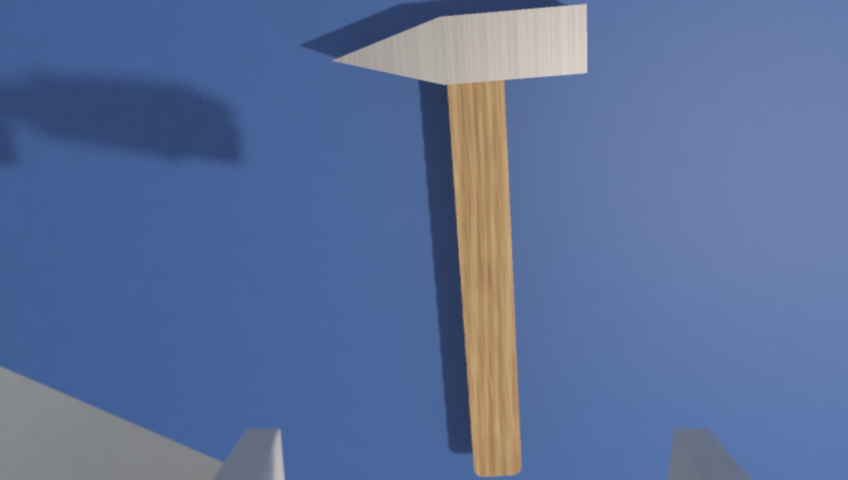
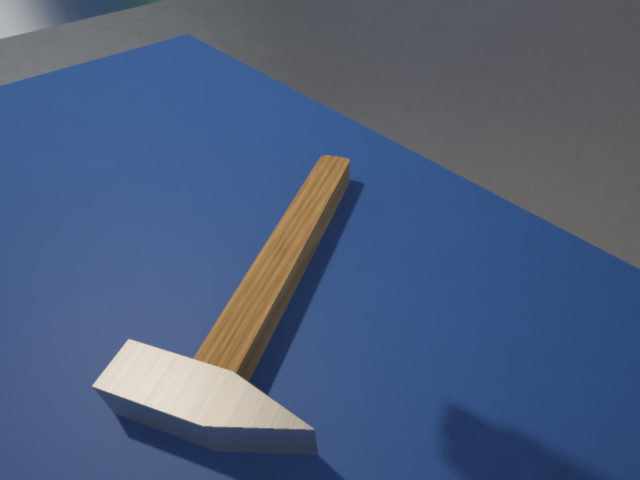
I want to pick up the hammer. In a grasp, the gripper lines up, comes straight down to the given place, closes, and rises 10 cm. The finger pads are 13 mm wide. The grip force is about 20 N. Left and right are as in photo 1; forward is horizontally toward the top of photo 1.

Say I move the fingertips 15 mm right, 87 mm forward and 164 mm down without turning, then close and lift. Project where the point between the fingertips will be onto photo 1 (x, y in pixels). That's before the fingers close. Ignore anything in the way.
[493, 4]

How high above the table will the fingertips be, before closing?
11 mm

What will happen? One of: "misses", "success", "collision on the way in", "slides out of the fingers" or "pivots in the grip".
slides out of the fingers

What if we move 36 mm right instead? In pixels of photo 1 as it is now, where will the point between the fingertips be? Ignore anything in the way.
[678, 460]

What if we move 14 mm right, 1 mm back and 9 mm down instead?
[542, 437]

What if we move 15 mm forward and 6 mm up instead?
[480, 405]

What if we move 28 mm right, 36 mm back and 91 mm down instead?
[540, 385]

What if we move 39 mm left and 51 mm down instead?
[311, 335]
